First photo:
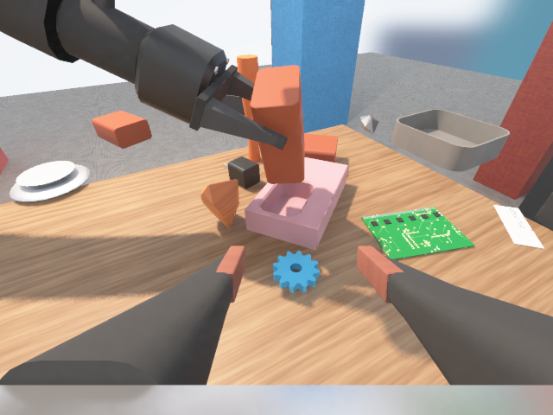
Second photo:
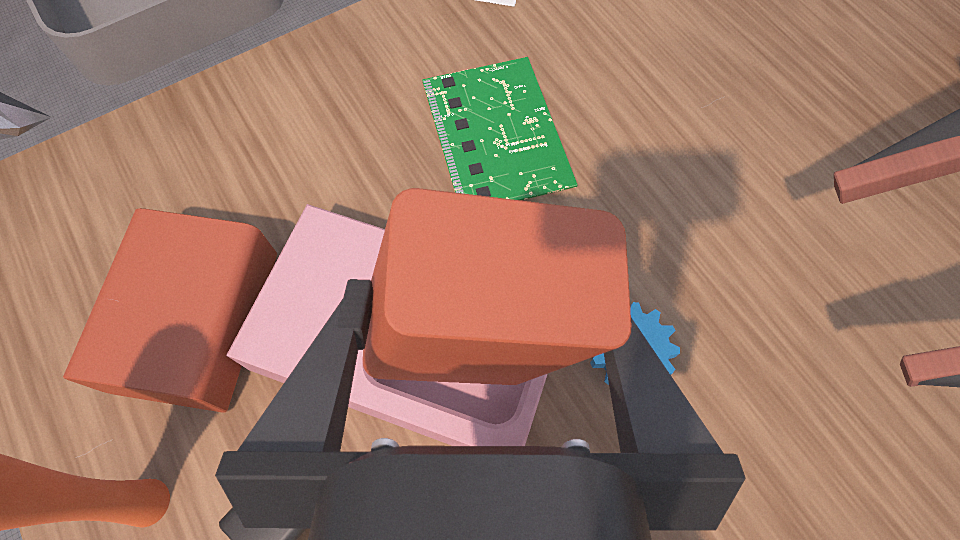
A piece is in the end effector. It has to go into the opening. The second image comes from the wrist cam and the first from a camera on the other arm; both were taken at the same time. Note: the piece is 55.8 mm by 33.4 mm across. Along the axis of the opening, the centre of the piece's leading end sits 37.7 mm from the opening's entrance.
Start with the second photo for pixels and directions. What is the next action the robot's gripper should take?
Swing the piece's top 14° to the left and 5° toward the top of the picture, pivoting on its lower end. Turn it 19° clockwise, as seen from its top. Then slide it straight in.

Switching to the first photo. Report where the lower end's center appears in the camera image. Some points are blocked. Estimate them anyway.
[286, 161]

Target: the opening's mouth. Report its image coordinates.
[288, 194]

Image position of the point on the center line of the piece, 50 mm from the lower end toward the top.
[280, 114]

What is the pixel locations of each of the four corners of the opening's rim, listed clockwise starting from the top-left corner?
[282, 176], [315, 183], [295, 217], [257, 207]

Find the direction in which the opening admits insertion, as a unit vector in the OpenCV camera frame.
[0.02, 0.79, 0.61]

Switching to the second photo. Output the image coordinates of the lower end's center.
[448, 332]

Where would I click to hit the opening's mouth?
[451, 355]

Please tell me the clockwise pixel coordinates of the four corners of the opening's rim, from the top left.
[399, 287], [540, 335], [509, 429], [360, 375]

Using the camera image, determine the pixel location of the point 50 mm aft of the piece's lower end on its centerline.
[486, 295]

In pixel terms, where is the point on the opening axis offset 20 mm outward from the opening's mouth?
[449, 341]

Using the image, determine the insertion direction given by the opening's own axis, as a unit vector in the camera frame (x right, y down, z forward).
[0.00, 0.39, 0.92]

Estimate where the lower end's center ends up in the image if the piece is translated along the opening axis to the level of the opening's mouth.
[453, 360]

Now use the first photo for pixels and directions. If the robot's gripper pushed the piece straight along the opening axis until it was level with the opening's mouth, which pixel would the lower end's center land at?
[286, 195]

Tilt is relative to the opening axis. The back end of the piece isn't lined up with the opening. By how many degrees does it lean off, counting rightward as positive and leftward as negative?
-6°

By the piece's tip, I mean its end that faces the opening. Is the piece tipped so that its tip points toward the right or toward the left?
Its tip points toward the right.
